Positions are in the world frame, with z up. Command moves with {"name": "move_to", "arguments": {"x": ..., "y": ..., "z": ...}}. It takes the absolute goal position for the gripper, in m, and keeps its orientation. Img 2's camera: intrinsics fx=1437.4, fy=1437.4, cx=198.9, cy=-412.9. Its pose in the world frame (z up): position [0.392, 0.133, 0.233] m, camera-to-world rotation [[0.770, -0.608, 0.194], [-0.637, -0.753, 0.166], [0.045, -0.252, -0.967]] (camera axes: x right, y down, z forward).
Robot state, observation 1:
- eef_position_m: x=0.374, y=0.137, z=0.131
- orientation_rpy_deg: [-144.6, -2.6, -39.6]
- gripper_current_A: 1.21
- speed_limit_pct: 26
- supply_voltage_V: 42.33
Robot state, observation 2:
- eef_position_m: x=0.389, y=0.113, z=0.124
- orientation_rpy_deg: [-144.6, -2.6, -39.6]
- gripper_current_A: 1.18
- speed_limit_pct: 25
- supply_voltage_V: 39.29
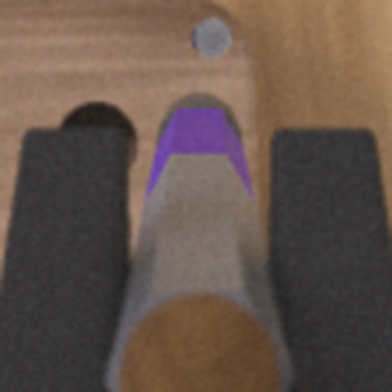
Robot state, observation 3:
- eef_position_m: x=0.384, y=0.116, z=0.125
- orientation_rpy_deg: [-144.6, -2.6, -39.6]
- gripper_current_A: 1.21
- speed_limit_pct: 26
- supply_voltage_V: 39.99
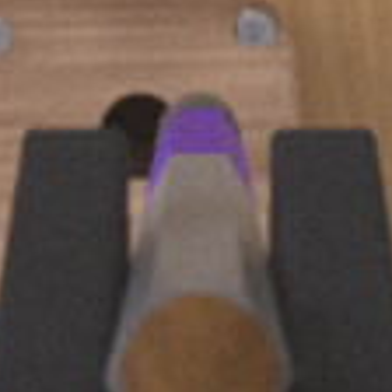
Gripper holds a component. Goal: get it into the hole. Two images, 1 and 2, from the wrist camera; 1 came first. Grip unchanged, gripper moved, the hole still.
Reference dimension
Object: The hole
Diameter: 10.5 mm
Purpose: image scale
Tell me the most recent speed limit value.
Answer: 26%
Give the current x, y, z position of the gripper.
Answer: x=0.384, y=0.116, z=0.125
